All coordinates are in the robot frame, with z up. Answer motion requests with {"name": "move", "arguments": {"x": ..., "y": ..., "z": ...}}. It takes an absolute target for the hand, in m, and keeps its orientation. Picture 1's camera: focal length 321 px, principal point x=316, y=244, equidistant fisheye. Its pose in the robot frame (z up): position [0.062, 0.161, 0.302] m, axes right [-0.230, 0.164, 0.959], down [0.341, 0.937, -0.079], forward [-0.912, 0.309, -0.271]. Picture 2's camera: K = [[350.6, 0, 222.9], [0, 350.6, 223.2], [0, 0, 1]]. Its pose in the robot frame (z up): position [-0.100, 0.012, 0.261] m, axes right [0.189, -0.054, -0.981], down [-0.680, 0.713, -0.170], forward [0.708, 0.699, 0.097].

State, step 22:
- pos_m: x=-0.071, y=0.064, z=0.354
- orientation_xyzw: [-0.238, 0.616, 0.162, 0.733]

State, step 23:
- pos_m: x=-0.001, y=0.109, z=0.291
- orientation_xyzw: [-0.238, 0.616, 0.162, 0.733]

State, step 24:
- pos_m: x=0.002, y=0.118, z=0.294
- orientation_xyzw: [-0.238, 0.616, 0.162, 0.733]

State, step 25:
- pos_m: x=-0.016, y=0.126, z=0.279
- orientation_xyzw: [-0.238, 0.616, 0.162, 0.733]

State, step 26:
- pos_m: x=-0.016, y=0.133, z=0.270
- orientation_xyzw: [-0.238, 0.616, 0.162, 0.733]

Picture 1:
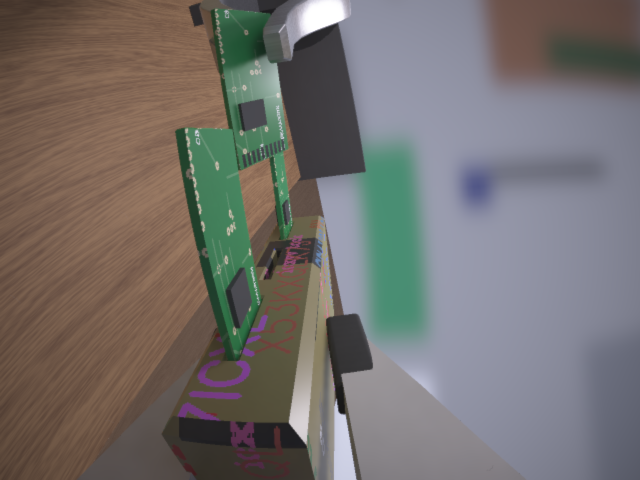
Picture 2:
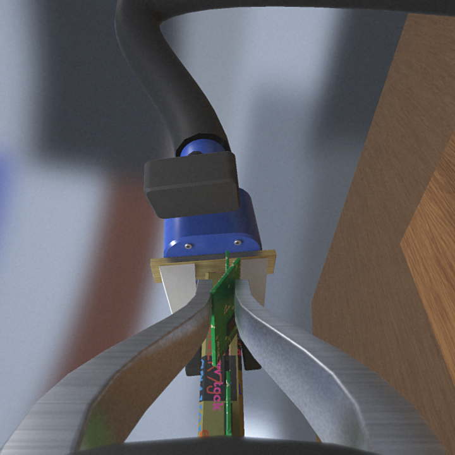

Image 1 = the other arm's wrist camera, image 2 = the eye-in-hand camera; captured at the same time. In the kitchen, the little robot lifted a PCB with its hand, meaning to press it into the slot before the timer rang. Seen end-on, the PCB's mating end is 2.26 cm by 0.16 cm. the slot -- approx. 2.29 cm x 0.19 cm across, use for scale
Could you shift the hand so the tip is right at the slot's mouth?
{"name": "move", "arguments": {"x": -0.009, "y": 0.162, "z": 0.269}}

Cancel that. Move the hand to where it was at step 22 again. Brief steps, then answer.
Now at x=-0.016, y=0.133, z=0.270
Move by x=-0.055, y=-0.069, z=0.084
x: -0.016 - 0.055 = -0.071
y: 0.133 - 0.069 = 0.064
z: 0.270 + 0.084 = 0.354
Answer: {"name": "move", "arguments": {"x": -0.071, "y": 0.064, "z": 0.354}}

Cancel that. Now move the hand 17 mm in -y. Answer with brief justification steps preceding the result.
Now at x=-0.016, y=0.133, z=0.270
Move by x=0.000, y=-0.017, z=0.000
x: -0.016 + 0.000 = -0.016
y: 0.133 - 0.017 = 0.116
z: 0.270 + 0.000 = 0.270
Answer: {"name": "move", "arguments": {"x": -0.016, "y": 0.116, "z": 0.270}}
